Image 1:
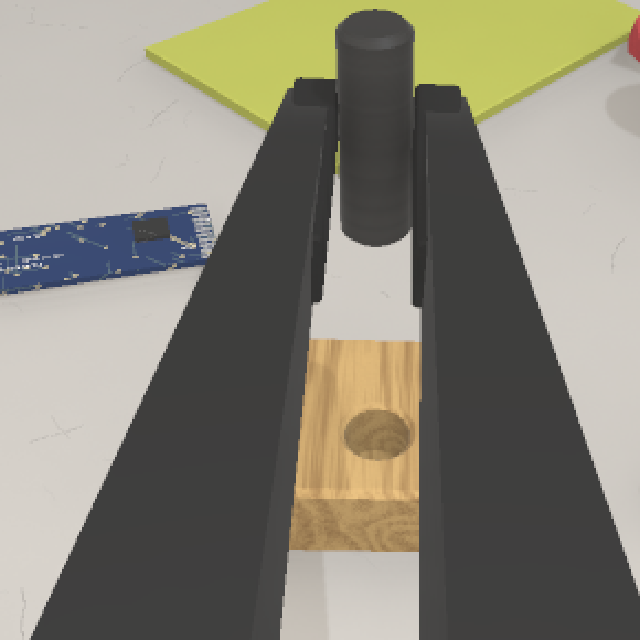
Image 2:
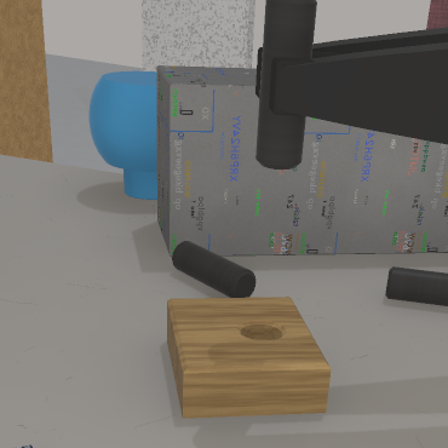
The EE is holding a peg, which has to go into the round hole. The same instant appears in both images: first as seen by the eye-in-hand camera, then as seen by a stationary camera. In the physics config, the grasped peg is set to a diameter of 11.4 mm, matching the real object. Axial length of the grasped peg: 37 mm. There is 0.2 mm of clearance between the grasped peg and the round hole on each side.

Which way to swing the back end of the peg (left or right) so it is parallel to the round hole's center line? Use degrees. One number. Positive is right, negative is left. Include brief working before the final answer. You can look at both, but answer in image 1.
Tip at [376, 229]
30 mm back along its center line: [375, 65]
If it were straight, that would be at [385, 66]
The difference has a component of 9.9 px left
At about 6.81 px/mm, that's 9.9 / 6.81 = 1.5 mm
Its back end leans asin(1.5 / 30) = 3° that way, so its tip points right
Answer: 3

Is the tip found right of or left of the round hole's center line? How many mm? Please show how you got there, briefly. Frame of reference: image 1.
Tip at [376, 229], round hole at [377, 430]
Gap along the axis ≈ 45.5 mm
Pushed straight in, it lands at [365, 433]
Its miss has a component of 12.1 px left
Scale that way ≈ 5.59 px/mm
Offset = 12.1 / 5.59 = 2.2 mm
Answer: Left, 2.2 mm
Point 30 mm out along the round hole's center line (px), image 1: [385, 301]
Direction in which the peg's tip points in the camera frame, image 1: [-0.02, 0.87, 0.49]
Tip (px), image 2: [278, 164]
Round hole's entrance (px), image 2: [261, 329]
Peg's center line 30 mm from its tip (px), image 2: [289, 29]
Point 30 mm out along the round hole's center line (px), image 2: [269, 223]
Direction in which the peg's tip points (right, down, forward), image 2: [-0.06, 0.82, 0.57]
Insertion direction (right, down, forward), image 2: [-0.05, 0.85, 0.53]
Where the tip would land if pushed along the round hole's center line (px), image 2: [265, 332]

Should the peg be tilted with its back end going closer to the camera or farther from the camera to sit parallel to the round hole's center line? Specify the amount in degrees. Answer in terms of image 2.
Farther, 3°

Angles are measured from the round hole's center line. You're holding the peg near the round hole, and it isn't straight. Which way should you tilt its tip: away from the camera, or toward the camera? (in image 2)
toward
